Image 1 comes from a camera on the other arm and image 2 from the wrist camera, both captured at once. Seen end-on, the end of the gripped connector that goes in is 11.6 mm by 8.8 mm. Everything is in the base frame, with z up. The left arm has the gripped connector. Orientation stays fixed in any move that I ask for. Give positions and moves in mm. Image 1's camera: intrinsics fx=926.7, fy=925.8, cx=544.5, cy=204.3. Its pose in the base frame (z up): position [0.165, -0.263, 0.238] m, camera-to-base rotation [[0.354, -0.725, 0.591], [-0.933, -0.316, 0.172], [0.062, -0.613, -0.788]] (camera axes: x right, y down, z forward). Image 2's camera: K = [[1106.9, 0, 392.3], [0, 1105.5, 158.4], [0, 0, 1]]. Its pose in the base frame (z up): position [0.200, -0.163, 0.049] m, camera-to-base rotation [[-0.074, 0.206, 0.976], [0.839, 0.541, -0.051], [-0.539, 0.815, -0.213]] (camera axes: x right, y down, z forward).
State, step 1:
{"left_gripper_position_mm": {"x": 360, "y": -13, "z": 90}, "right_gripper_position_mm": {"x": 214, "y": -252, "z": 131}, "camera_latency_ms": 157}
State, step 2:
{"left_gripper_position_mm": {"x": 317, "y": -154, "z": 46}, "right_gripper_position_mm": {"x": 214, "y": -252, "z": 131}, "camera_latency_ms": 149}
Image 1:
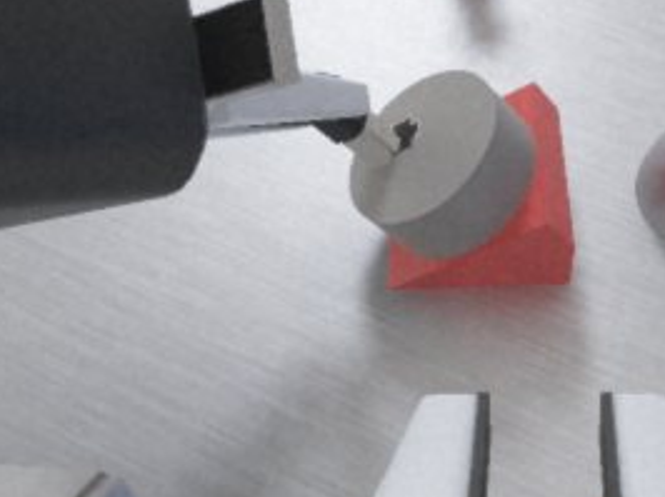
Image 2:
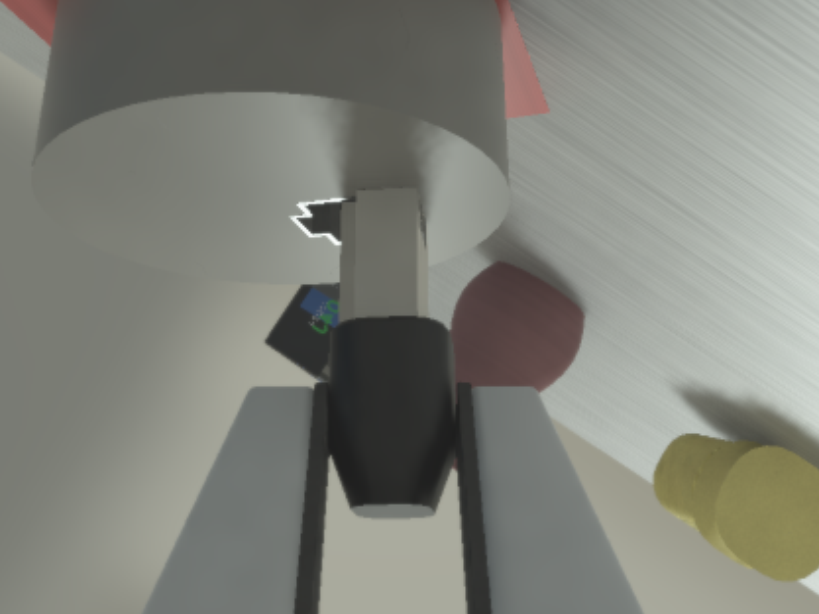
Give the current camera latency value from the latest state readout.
149 ms
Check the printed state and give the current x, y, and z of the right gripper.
{"x": 214, "y": -252, "z": 131}
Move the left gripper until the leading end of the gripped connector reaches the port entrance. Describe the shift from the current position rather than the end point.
{"x": 5, "y": -3, "z": 3}
